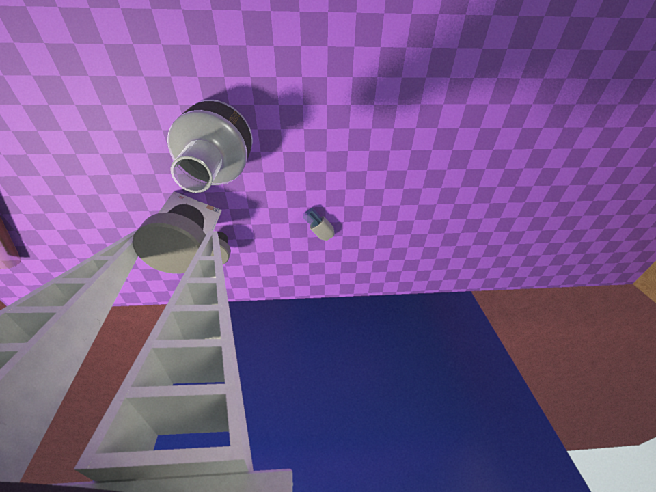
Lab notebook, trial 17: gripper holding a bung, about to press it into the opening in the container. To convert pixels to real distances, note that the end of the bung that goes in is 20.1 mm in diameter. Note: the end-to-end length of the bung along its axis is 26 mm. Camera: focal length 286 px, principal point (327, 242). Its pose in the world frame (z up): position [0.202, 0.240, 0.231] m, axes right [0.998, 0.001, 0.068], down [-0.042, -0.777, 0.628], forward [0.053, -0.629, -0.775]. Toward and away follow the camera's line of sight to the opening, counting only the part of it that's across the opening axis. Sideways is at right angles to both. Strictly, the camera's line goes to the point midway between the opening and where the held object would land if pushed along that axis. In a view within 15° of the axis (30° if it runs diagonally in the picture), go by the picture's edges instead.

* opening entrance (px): (191, 175)
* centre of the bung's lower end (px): (187, 217)
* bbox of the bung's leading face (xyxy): [170, 204, 204, 230]
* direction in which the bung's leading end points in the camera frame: [-0.06, -0.62, 0.79]
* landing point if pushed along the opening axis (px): (207, 182)
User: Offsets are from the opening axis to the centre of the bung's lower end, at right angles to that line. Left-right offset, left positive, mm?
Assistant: -9 mm
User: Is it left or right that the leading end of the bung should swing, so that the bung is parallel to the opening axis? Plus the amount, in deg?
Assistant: left, 1°
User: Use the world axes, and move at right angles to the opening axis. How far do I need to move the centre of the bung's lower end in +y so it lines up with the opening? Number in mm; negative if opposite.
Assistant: +5
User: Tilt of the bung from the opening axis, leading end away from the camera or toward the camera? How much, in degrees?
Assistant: 0°
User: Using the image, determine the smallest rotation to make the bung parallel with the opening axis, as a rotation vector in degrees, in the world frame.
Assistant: [1, 0, 0]
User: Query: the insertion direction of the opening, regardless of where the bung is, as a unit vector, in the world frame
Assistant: [0.00, 0.00, -1.00]
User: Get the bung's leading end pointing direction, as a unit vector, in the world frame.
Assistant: [0.01, -0.02, -1.00]
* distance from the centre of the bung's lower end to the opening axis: 9 mm
